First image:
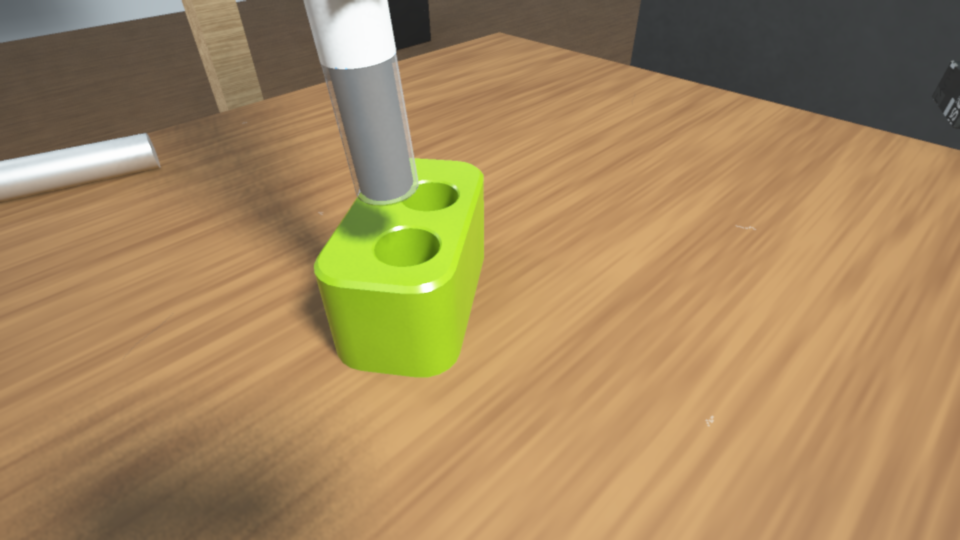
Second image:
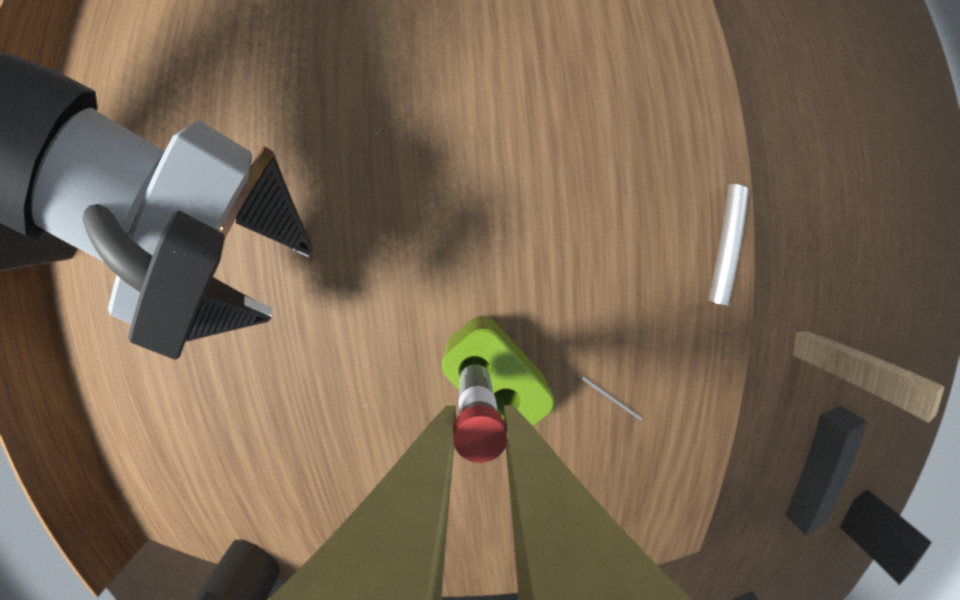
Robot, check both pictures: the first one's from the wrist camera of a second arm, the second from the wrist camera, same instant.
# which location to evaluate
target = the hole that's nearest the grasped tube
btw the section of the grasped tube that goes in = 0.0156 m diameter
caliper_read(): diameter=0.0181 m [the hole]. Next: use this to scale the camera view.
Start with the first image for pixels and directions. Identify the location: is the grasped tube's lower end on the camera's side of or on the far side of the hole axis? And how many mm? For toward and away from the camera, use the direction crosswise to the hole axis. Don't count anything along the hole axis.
Camera's side, 1.4 mm
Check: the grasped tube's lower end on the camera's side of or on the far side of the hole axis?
Camera's side
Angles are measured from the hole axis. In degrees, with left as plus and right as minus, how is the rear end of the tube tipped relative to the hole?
+4°
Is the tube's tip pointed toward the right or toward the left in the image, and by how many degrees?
Toward the right, 4°
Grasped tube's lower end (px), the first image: (388, 190)
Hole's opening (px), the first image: (406, 245)
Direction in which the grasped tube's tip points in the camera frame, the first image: [0.07, 0.76, 0.65]
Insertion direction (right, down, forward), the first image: [0.01, 0.78, 0.63]
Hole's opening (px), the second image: (475, 371)
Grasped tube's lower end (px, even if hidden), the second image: (475, 378)
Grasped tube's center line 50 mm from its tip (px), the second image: (478, 420)
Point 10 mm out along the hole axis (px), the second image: (475, 378)
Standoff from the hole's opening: 18.3 mm
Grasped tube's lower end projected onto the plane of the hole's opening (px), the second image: (475, 365)
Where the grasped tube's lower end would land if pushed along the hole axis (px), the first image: (396, 249)
